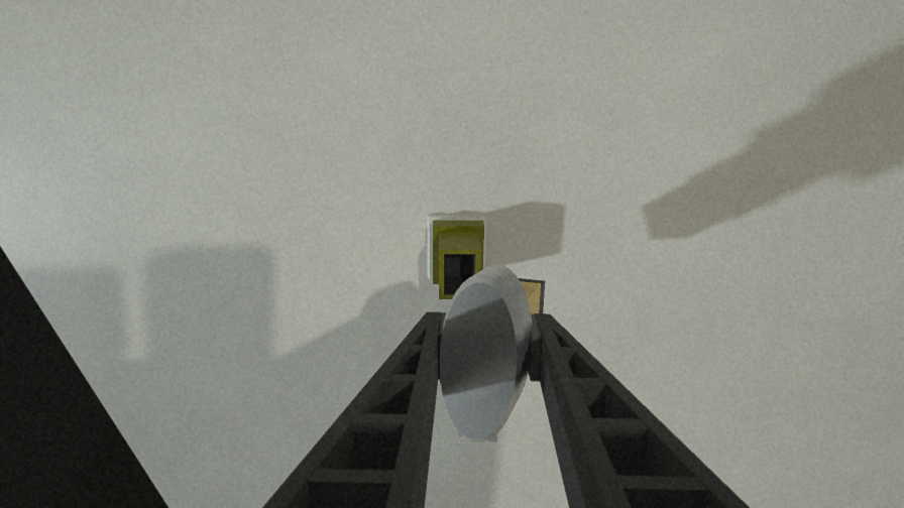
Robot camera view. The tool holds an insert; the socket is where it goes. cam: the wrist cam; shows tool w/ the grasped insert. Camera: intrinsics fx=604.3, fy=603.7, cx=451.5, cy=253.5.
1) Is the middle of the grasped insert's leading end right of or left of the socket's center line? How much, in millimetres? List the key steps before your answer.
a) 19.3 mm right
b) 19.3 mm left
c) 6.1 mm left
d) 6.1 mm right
Tip at (528, 301), socket at (459, 274)
Gap along the axis ≈ 14.3 mm
Pushed straight in, it lands at (522, 279)
Its miss has a component of 61.2 px right
Scale that way ≈ 3.17 px/mm
Offset = 61.2 / 3.17 = 19.3 mm
Final answer: a

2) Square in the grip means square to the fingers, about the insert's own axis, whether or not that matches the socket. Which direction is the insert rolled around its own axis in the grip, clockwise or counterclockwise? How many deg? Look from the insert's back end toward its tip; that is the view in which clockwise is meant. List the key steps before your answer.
Across its tip, its midline runs from (514, 299) to (543, 302)
Square in the fingers, that would run from (514, 300) to (543, 302)
So it's rolled about 2° clockwise
Final answer: clockwise, 2°

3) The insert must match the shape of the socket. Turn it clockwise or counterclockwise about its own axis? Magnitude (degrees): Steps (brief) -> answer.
Across its tip, its midline runs from (514, 299) to (543, 302)
Matched to the socket, that would run from (514, 299) to (543, 302)
So it's rolled about 0°
Final answer: 0°

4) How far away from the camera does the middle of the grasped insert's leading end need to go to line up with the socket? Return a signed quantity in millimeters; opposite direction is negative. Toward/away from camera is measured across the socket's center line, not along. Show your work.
Tip at (528, 301), socket at (459, 274)
Gap along the axis ≈ 14.3 mm
Pushed straight in, it lands at (522, 279)
Its miss has a component of 15.5 px away from the camera
Scale that way ≈ 2.82 px/mm
Offset = 15.5 / 2.82 = 5.5 mm
Final answer: -5.5

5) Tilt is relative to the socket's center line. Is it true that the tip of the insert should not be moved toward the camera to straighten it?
No

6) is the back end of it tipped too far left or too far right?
left

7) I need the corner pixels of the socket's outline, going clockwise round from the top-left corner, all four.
(444, 254), (475, 254), (474, 294), (444, 294)

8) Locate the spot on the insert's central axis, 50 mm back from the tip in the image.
(489, 348)

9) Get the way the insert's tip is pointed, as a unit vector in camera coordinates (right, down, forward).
[0.29, -0.13, 0.95]

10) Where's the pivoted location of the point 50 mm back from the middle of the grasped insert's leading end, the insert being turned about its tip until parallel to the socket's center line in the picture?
(559, 410)
